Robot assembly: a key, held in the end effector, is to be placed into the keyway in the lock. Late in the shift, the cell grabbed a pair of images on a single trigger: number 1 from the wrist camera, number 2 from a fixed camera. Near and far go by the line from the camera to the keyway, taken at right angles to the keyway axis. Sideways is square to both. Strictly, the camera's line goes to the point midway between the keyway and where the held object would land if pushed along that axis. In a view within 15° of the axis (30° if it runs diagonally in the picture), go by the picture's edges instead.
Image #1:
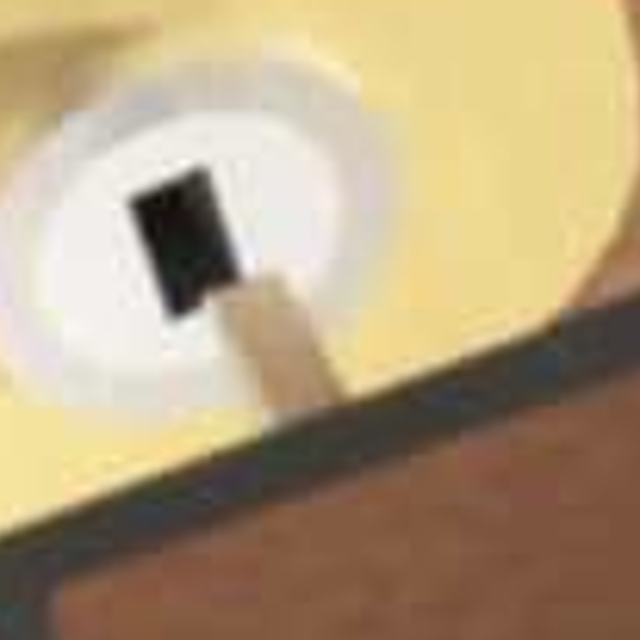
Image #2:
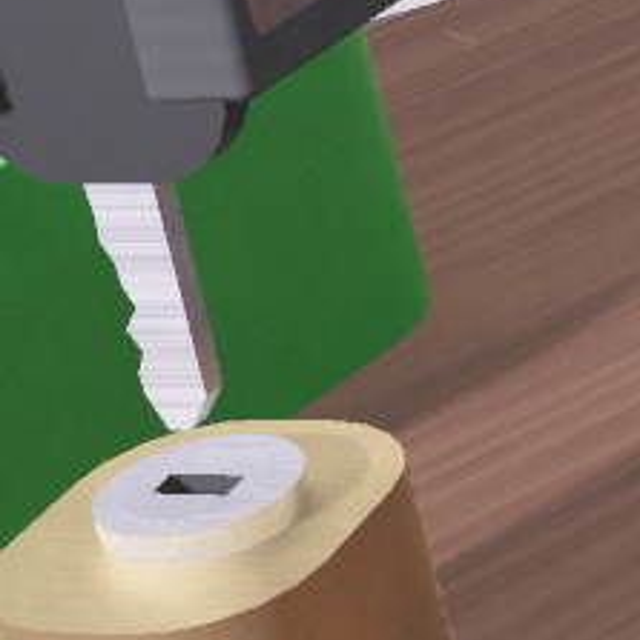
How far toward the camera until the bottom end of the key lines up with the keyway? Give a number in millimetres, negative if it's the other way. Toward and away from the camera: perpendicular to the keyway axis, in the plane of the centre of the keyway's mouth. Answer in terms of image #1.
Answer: -1.0
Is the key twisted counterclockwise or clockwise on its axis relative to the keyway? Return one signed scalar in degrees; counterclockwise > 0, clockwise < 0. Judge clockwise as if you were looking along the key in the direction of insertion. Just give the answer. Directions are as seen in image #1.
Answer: 0
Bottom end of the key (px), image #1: [241, 302]
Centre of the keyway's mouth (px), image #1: [186, 244]
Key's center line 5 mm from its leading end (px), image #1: [281, 374]
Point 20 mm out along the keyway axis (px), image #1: [371, 530]
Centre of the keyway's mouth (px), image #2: [199, 484]
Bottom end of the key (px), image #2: [188, 422]
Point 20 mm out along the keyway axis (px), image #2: [133, 265]
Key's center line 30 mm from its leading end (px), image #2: [98, 71]
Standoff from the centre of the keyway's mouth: 6.0 mm
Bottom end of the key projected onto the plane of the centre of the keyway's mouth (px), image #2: [207, 487]
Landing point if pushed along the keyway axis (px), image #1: [189, 221]
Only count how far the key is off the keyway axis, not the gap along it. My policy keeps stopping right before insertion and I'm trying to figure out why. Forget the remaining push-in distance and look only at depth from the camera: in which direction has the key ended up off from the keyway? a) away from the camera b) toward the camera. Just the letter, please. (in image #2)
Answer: b
